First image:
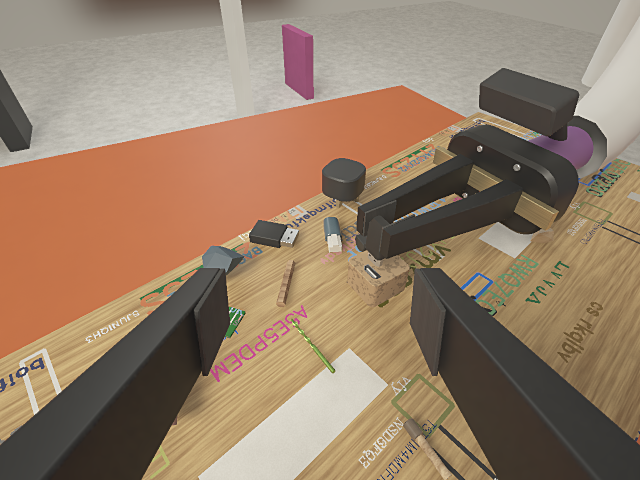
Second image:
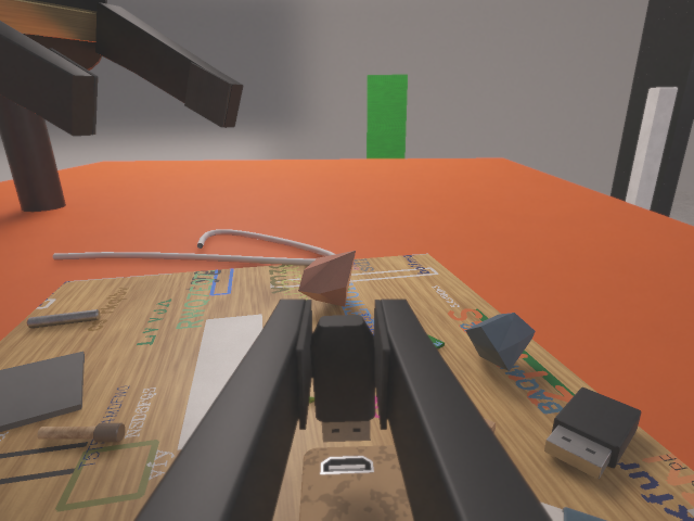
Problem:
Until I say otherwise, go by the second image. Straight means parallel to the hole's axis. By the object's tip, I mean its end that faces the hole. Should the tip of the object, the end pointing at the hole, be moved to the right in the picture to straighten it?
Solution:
No

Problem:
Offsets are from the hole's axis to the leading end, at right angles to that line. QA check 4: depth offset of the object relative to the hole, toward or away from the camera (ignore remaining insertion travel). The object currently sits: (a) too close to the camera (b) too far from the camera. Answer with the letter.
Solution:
a

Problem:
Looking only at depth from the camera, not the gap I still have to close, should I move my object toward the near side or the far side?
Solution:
Toward the far side.
